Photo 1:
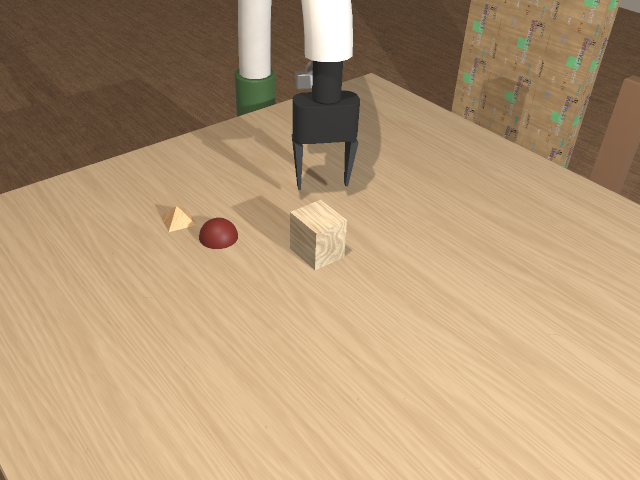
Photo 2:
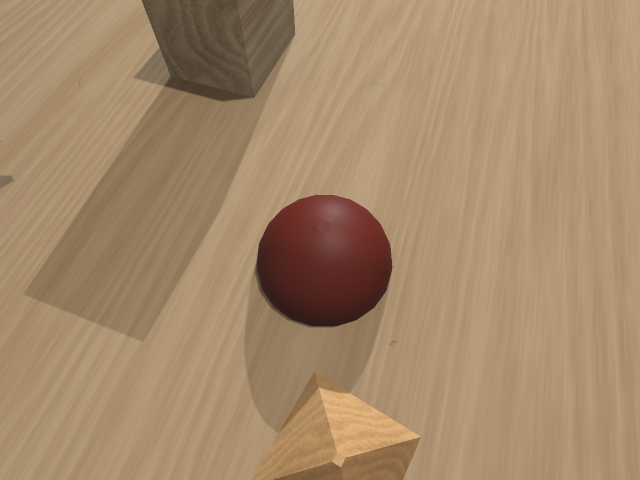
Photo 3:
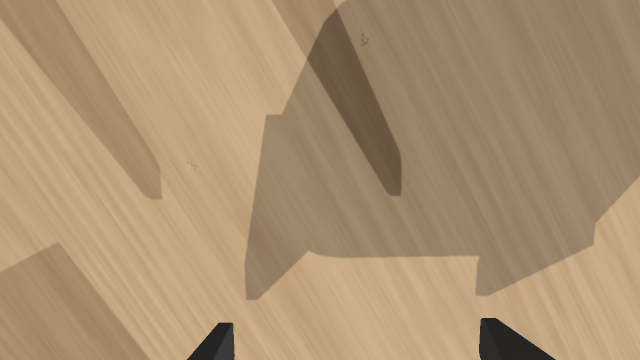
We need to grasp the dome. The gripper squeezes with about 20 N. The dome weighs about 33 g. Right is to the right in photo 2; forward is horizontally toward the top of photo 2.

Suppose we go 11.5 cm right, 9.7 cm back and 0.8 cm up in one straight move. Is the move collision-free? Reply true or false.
true
